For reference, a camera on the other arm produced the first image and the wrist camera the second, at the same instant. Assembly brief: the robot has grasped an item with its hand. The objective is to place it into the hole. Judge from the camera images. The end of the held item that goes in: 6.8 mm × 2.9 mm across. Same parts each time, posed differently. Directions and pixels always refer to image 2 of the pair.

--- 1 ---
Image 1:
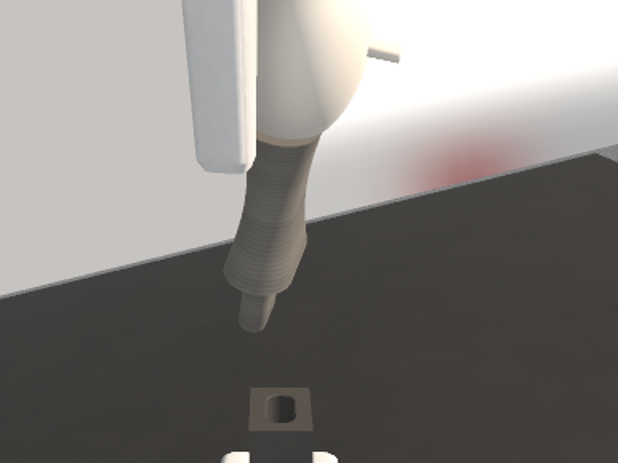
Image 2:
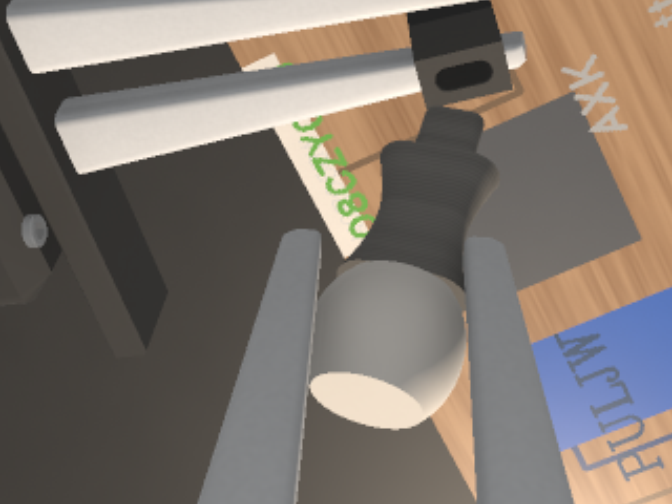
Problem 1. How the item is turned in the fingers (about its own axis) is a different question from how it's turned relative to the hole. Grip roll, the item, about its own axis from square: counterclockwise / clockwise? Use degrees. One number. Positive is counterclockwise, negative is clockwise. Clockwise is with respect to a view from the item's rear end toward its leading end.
3
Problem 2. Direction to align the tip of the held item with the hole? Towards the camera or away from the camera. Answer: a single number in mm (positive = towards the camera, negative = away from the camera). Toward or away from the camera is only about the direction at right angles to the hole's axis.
-3

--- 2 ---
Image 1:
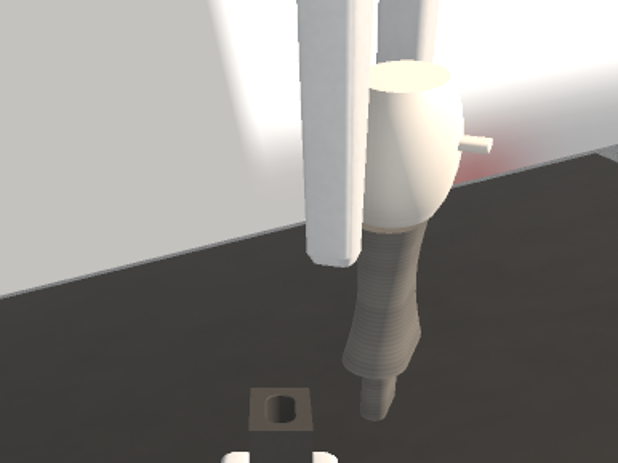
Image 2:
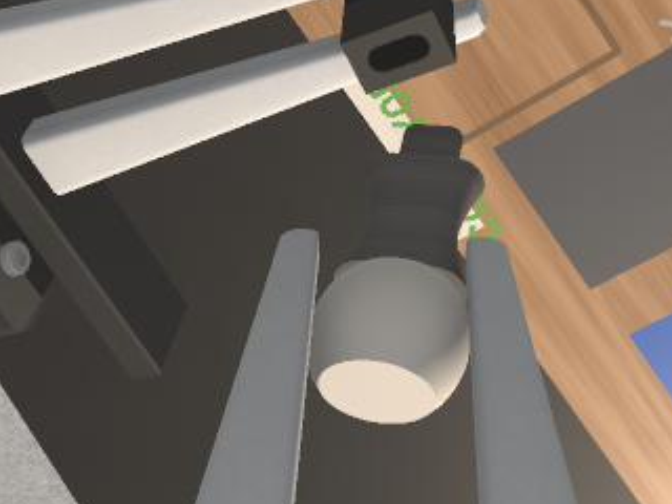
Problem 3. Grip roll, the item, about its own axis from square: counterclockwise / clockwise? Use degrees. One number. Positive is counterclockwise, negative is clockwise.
5
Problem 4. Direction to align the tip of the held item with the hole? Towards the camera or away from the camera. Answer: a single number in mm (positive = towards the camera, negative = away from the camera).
10

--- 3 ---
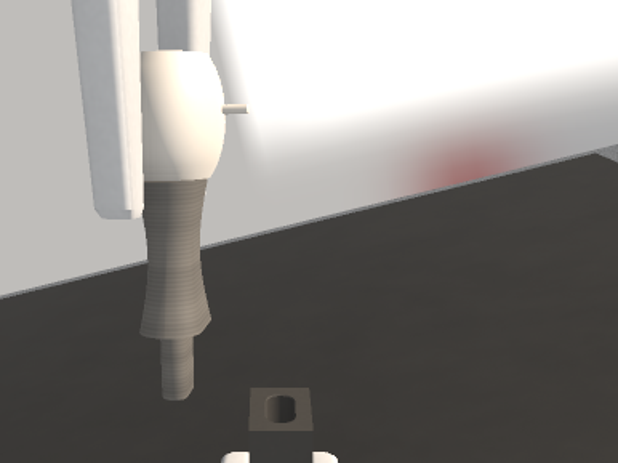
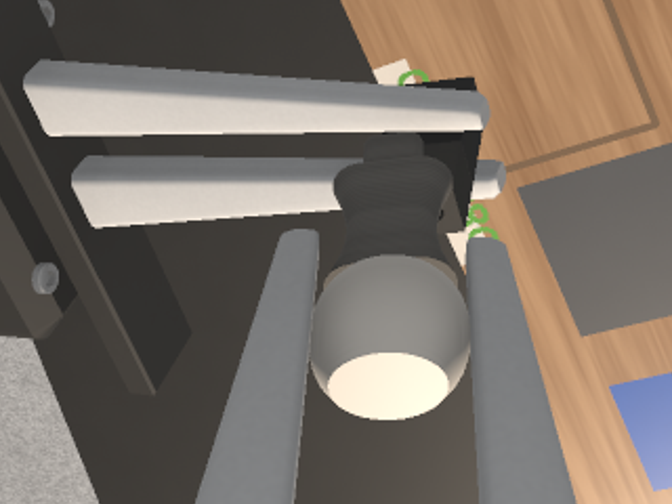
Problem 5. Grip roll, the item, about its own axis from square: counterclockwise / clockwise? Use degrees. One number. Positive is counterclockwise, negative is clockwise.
11
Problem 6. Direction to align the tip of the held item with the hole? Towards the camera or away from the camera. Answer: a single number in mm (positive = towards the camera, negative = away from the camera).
-11
